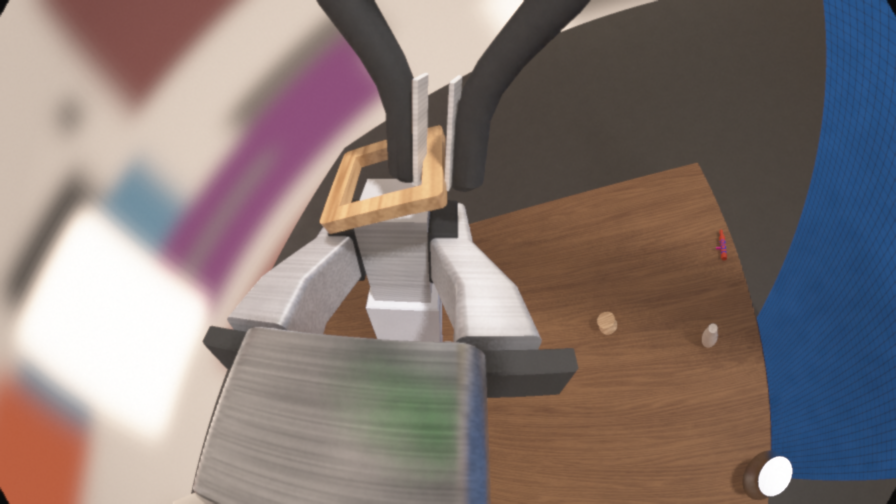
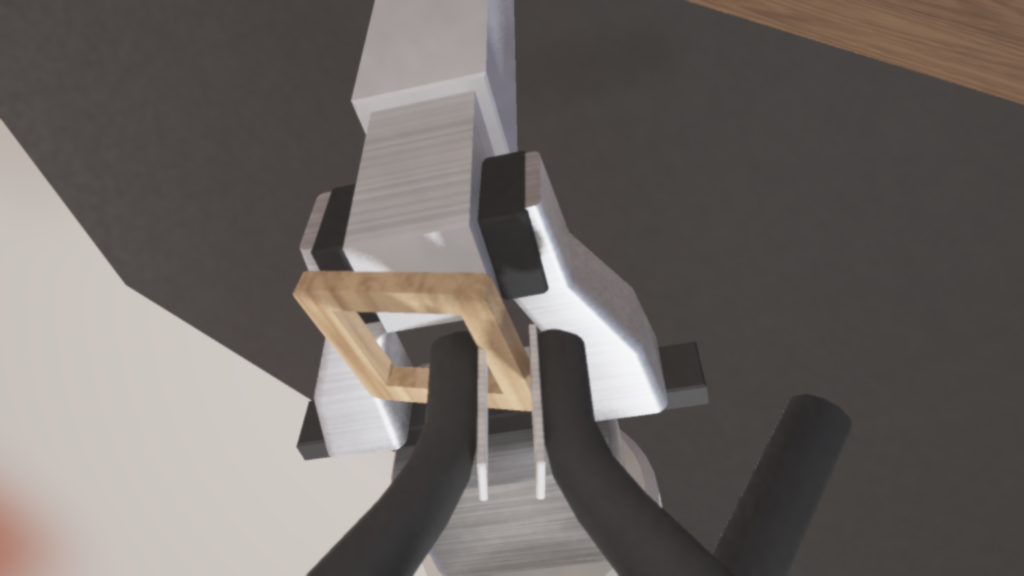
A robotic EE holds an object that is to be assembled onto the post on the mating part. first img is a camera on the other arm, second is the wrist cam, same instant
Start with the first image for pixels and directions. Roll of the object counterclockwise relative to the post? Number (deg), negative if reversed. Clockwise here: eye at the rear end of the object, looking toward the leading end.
2
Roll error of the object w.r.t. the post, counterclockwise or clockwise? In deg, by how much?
2 deg counterclockwise
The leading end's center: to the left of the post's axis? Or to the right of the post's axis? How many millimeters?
0.6 mm left
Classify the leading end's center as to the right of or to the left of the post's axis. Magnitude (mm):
0.6 mm left
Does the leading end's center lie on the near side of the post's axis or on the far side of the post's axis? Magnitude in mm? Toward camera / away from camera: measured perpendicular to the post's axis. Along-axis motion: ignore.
2.9 mm to the near side
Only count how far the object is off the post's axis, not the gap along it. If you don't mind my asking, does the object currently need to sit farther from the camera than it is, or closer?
farther
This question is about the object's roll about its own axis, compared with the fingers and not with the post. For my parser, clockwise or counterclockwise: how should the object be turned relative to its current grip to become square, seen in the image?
clockwise
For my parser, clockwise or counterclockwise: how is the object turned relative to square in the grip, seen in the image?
counterclockwise
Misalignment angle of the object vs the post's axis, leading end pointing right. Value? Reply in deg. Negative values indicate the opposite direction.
16
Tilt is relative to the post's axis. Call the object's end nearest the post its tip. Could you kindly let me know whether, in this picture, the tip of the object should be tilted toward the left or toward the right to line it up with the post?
The tip should be tilted toward the left.
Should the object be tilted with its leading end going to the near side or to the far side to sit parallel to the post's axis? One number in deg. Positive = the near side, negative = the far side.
1
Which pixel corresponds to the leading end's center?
[389, 180]
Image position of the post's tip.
[394, 198]
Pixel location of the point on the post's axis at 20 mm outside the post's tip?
[387, 138]
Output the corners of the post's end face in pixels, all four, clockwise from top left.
[367, 179], [431, 178], [426, 222], [352, 221]
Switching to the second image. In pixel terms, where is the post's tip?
[425, 282]
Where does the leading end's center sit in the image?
[428, 332]
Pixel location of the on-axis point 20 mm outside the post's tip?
[416, 377]
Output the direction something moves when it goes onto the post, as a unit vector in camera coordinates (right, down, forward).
[-0.01, -0.72, 0.70]
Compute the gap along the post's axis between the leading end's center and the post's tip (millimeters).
8.6
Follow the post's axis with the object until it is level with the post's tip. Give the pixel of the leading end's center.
[431, 294]
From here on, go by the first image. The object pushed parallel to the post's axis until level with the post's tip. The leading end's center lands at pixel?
[393, 204]
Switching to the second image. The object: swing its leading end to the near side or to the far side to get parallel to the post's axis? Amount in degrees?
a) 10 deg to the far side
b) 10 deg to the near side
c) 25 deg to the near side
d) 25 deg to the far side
a
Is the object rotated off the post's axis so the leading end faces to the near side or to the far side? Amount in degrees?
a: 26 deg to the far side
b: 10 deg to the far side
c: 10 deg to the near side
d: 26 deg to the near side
c
